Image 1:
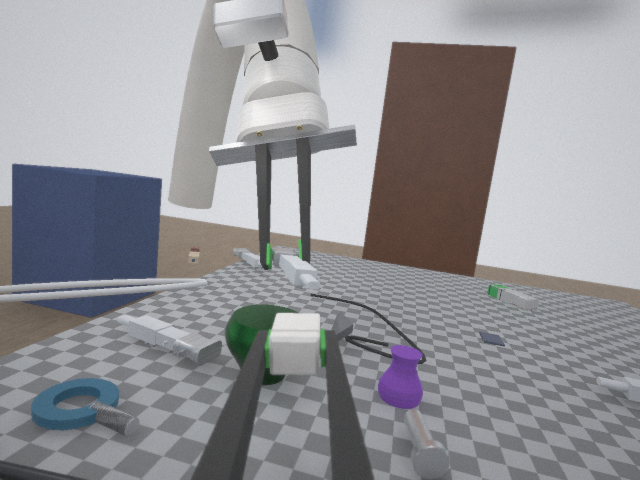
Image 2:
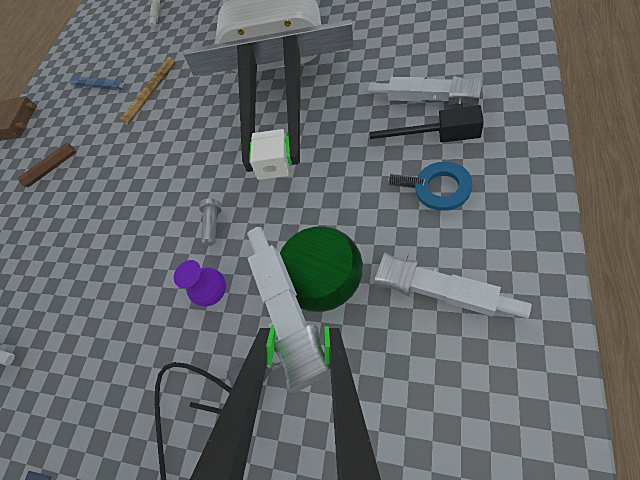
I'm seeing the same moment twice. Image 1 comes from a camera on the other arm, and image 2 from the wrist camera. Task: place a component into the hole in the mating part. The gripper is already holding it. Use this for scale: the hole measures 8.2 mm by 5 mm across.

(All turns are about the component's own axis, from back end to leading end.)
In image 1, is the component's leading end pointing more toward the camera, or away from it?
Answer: toward
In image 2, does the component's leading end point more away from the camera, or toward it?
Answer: away
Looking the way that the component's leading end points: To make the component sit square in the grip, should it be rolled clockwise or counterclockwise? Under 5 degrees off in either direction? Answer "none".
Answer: clockwise
